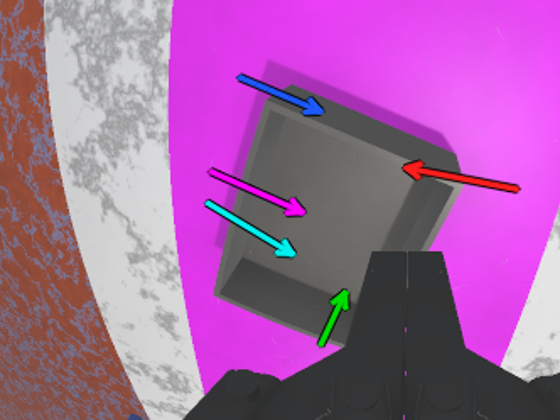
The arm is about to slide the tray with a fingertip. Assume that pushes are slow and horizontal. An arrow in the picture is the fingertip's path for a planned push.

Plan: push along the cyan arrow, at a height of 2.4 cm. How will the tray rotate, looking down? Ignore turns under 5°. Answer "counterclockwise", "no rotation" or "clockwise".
counterclockwise
